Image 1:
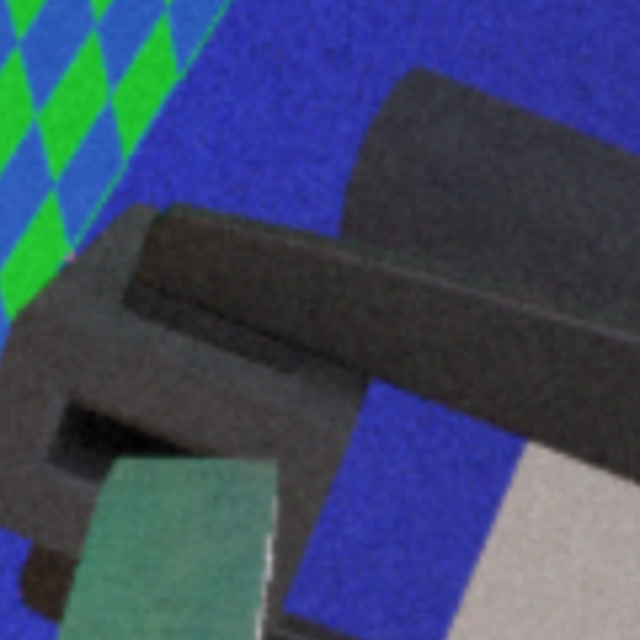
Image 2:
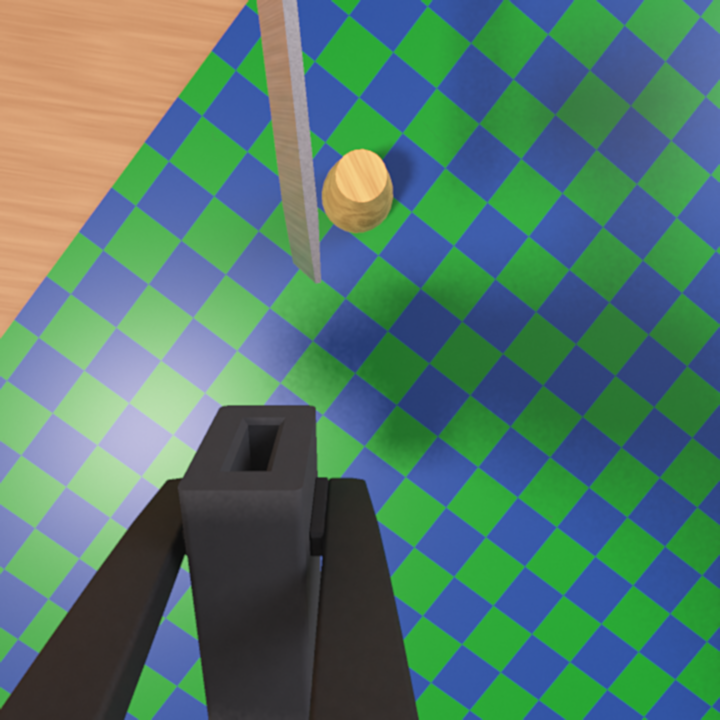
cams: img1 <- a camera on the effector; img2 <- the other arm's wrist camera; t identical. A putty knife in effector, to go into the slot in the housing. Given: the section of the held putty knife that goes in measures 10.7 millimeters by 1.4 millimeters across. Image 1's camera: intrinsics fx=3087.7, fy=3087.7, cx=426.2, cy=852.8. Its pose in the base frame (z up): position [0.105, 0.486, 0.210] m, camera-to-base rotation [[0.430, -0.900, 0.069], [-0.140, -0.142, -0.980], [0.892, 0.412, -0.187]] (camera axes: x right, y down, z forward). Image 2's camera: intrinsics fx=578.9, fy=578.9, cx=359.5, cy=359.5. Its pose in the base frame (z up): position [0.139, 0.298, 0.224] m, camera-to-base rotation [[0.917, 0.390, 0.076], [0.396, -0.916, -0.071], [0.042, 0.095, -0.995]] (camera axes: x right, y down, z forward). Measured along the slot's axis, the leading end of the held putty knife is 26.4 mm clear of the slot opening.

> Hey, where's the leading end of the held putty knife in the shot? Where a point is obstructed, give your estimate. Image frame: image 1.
(197, 464)
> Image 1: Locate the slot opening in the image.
(146, 472)
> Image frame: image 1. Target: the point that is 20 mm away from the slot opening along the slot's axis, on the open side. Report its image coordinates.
(104, 538)
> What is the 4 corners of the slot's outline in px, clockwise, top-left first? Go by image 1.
(65, 401), (252, 478), (227, 541), (41, 465)
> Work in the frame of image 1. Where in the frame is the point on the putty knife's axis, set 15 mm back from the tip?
(180, 544)
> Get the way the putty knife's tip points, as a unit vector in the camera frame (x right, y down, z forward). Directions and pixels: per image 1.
[0.00, -0.43, 0.90]
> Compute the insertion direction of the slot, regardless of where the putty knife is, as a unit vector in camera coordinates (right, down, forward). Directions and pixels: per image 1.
[0.06, -0.34, 0.94]
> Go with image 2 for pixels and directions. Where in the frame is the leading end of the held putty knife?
(306, 272)
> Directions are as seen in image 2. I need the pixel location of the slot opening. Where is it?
(255, 441)
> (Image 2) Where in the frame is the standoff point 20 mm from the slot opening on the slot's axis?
(246, 311)
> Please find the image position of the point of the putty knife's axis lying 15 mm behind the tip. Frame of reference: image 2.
(291, 145)
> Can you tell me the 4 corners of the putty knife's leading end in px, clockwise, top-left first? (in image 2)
(293, 263), (298, 262), (321, 282), (315, 283)
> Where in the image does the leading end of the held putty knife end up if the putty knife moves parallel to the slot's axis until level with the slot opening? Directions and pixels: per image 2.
(312, 456)
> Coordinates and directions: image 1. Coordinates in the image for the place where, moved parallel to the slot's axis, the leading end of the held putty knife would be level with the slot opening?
(243, 384)
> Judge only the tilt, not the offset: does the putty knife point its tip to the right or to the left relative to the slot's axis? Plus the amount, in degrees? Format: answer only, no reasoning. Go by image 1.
3 degrees left
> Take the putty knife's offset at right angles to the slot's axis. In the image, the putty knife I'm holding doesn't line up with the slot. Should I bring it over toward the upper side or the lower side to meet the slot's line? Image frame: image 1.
lower
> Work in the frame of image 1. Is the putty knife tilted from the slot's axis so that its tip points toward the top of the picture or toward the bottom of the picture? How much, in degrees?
6 degrees up
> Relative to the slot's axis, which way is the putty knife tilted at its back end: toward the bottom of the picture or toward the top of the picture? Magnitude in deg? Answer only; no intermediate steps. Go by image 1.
6 degrees down
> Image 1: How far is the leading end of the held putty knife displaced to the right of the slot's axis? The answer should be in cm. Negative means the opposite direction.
0.72
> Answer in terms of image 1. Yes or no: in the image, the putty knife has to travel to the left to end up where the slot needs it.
Yes
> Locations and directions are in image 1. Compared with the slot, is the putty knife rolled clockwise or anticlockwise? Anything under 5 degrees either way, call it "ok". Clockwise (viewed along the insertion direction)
Anticlockwise
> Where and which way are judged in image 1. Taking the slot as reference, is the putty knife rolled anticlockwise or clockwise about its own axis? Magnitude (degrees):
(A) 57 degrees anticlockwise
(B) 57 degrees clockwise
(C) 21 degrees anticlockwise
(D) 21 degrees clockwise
C
